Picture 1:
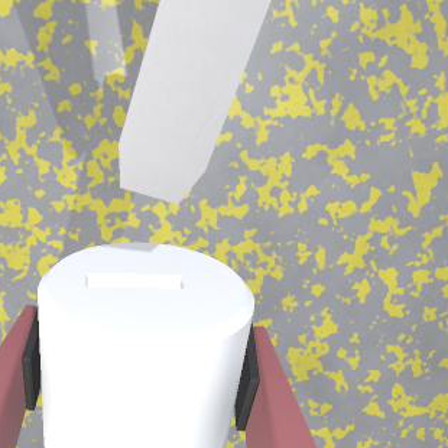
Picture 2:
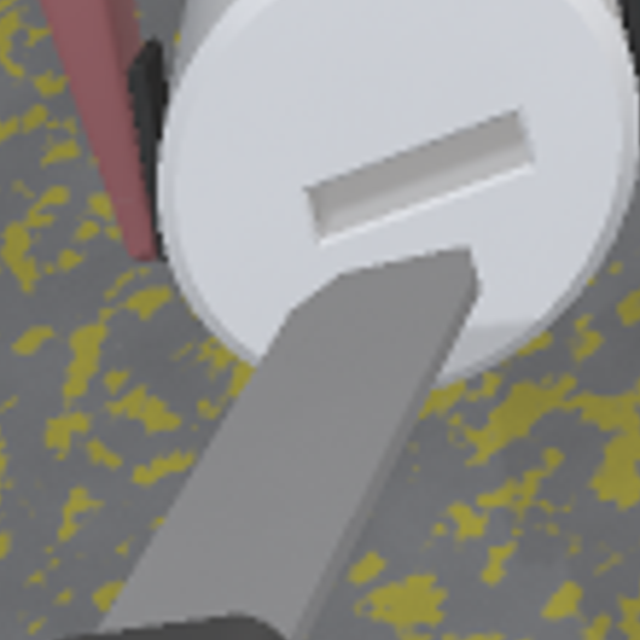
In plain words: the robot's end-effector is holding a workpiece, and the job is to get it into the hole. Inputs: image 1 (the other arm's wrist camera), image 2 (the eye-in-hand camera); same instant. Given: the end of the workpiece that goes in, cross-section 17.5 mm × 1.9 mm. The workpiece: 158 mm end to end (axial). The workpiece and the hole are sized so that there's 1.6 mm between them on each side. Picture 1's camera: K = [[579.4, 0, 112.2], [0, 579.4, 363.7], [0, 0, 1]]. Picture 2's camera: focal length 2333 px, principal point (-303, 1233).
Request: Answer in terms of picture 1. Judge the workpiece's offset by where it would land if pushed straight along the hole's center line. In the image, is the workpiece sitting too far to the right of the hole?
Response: Yes
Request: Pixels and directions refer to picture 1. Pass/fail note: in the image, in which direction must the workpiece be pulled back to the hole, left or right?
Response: Left
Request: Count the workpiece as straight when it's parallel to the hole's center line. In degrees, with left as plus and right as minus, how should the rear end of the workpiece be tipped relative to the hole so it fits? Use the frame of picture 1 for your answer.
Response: +14°
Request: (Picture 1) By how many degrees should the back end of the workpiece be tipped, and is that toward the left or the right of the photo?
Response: 14°, toward the left.
